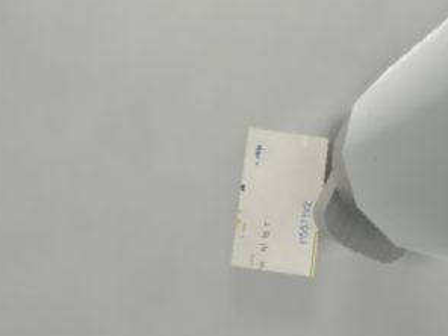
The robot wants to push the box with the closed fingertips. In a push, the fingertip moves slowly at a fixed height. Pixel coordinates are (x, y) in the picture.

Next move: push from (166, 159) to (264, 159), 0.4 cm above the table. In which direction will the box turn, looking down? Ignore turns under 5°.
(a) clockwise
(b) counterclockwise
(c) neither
a
